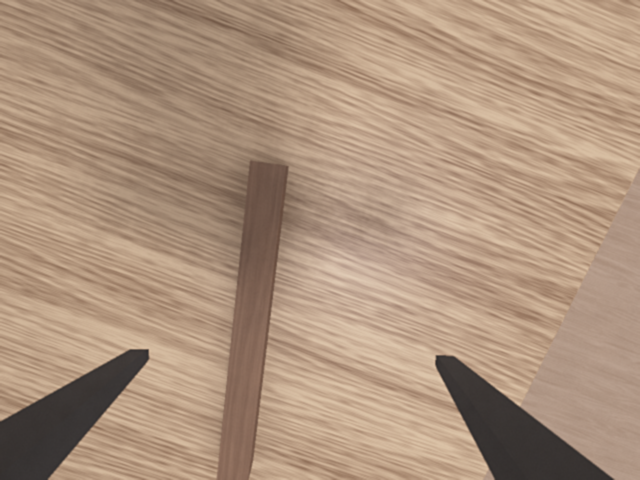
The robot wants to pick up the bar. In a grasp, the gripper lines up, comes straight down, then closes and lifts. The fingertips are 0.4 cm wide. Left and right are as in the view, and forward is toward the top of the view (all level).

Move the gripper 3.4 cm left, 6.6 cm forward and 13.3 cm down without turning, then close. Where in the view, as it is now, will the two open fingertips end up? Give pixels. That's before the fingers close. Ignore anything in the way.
(178, 171) and (331, 174)

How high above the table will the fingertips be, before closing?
1.0 cm

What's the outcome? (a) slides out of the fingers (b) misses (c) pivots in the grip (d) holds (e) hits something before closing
d
